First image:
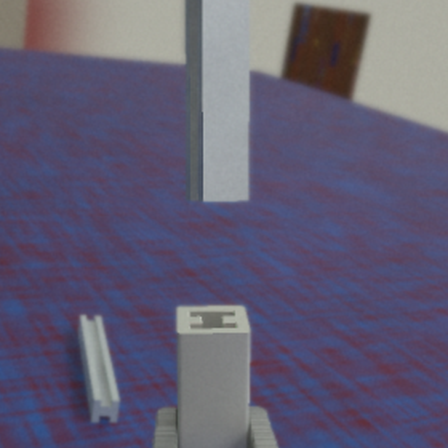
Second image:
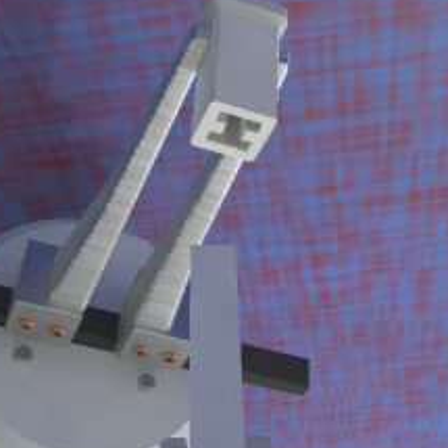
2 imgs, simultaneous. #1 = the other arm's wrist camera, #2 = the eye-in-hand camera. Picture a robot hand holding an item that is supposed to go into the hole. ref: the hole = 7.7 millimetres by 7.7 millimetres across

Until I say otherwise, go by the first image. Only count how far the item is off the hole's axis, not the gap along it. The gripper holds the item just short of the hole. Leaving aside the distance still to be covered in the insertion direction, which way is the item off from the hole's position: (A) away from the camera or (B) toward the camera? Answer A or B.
B
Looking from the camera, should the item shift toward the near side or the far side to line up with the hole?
Far side
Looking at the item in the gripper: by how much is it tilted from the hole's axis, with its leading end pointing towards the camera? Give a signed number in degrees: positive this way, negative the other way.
12
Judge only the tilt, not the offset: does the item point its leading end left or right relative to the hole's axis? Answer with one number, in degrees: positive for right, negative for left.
0
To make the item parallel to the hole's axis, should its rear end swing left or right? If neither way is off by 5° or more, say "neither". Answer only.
neither
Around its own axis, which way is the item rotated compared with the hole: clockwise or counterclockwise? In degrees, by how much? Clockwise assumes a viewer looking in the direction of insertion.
counterclockwise, 19°
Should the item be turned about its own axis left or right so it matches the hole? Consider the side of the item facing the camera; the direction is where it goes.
left
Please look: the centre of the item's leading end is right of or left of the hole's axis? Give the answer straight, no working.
right
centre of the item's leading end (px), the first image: [216, 200]
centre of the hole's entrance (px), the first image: [212, 318]
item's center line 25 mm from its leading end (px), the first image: [216, 35]
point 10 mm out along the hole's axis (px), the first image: [212, 263]
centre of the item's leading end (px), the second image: [212, 261]
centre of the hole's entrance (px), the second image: [233, 132]
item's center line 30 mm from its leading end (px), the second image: [215, 407]
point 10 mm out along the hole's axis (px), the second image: [230, 176]
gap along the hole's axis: 22.6 mm
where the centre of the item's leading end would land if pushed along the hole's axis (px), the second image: [220, 158]
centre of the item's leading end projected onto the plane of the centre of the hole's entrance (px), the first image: [216, 336]
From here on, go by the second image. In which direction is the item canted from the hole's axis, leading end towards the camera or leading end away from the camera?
away
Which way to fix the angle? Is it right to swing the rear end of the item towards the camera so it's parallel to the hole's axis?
no
